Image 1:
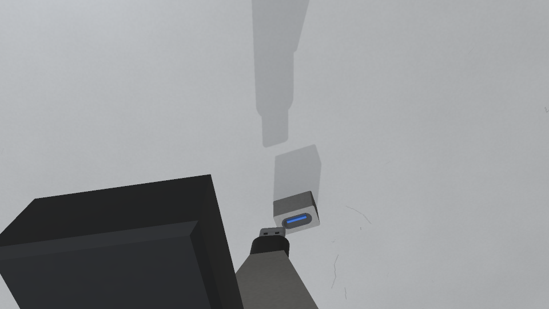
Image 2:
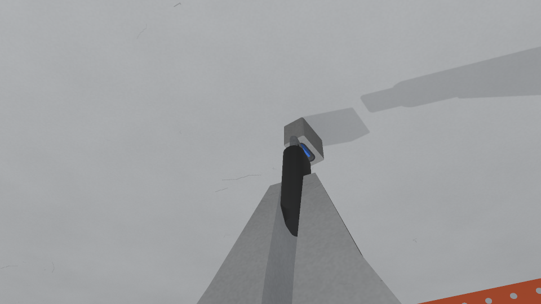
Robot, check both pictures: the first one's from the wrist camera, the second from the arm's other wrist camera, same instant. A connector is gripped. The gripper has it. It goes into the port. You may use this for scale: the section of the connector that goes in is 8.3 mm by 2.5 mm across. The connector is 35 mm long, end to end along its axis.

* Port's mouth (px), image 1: [296, 221]
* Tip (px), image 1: [272, 230]
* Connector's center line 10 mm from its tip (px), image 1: [269, 250]
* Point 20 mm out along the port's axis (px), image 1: [301, 260]
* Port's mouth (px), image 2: [304, 152]
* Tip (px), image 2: [297, 144]
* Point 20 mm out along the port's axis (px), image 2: [307, 196]
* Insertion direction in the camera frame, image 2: [0.03, -0.69, 0.72]
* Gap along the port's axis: 4.2 mm
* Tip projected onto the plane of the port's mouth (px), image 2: [296, 136]
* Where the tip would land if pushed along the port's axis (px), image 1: [272, 222]
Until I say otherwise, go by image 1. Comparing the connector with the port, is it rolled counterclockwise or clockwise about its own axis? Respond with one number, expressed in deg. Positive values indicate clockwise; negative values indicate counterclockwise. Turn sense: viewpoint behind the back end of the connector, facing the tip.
+10
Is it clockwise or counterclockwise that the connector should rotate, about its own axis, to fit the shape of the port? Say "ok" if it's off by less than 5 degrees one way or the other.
Counterclockwise
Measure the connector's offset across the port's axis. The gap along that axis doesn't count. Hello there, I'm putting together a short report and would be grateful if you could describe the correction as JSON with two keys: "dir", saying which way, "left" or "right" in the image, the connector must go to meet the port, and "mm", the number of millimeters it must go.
{"dir": "right", "mm": 7.9}
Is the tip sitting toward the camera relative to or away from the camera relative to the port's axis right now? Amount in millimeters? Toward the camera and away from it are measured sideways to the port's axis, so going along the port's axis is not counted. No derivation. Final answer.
0.2 mm away
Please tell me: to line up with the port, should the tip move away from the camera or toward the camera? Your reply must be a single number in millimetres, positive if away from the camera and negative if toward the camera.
-0.2
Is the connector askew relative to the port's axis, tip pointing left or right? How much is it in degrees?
6 degrees right
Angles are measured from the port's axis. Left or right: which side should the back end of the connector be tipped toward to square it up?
Right
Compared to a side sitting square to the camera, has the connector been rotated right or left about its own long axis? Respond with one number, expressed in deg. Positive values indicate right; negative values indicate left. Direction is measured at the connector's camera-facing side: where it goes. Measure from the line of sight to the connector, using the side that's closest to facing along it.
-16
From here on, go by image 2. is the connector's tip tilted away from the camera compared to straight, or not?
yes
